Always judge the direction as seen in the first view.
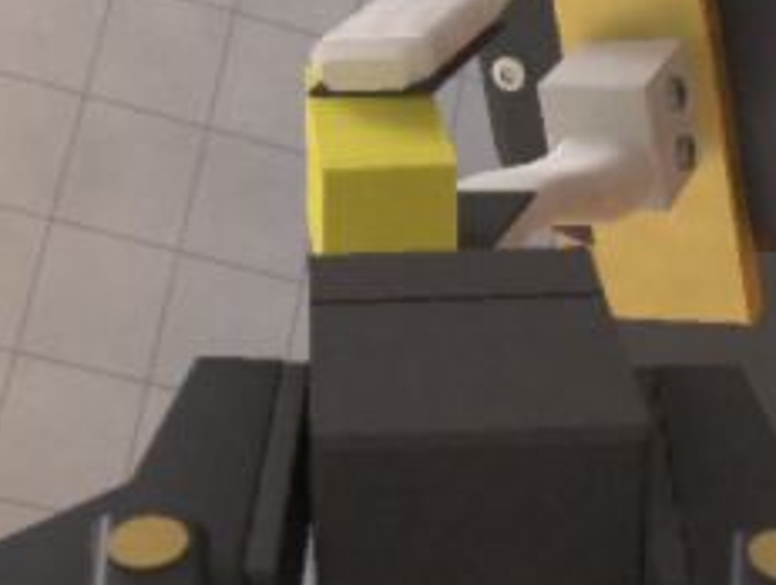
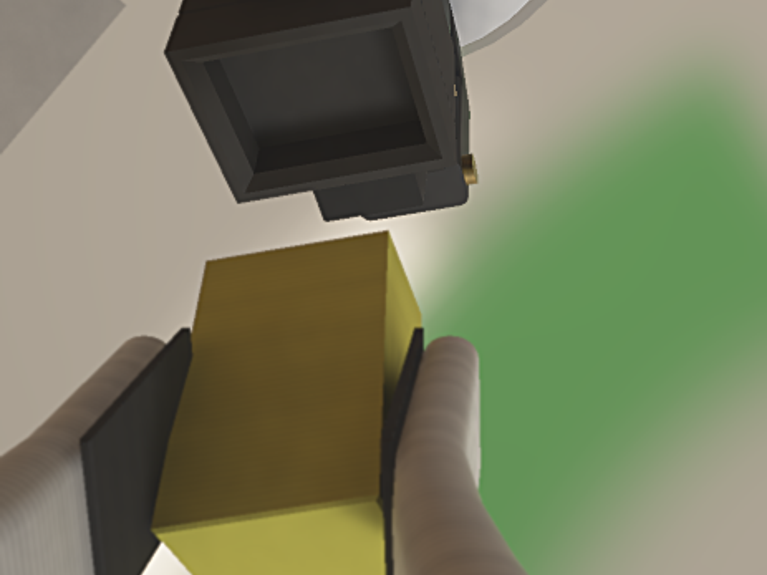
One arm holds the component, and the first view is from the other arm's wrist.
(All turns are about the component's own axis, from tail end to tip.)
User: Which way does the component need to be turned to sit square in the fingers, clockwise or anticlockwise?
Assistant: Anticlockwise

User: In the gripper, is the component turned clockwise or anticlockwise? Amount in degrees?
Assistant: Clockwise, 10°
